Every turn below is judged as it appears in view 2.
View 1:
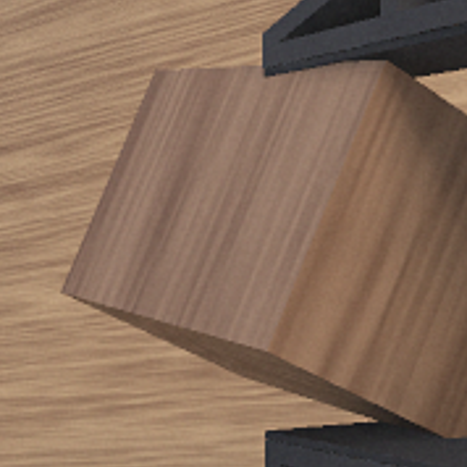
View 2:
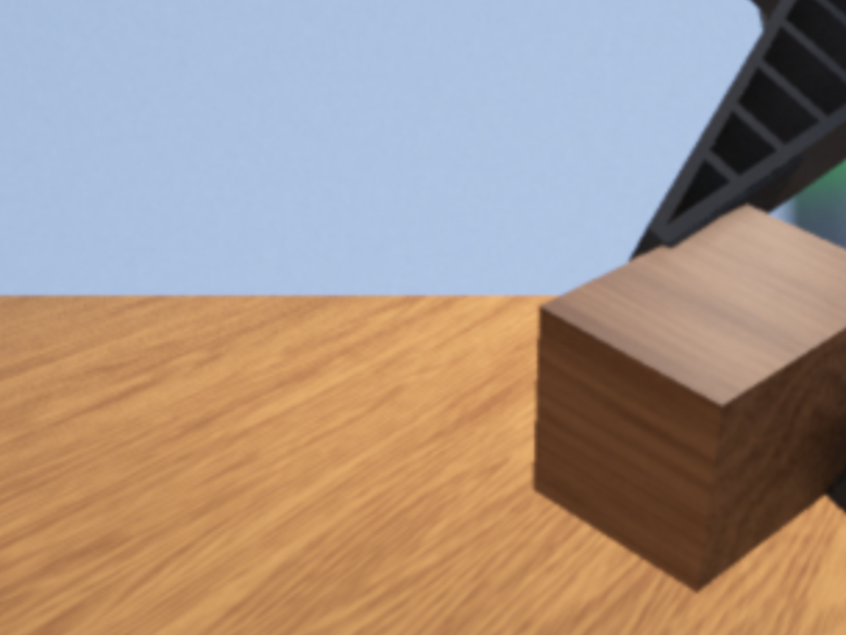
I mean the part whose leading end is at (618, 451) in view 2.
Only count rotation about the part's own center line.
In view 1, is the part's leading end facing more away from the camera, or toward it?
away

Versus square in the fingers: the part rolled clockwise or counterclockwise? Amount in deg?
23° counterclockwise

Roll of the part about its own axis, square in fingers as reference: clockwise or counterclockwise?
counterclockwise
